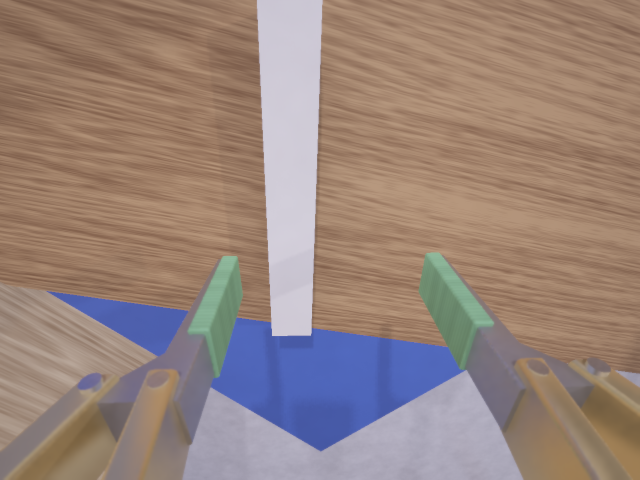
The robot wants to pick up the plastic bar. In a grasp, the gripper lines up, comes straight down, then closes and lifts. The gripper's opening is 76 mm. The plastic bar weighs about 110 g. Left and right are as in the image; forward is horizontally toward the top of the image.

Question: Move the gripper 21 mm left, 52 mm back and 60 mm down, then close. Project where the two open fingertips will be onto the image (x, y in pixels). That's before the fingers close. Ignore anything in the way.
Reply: (234, 291) and (348, 289)

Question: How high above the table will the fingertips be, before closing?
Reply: 9 mm

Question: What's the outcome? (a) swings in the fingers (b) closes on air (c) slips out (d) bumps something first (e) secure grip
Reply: e
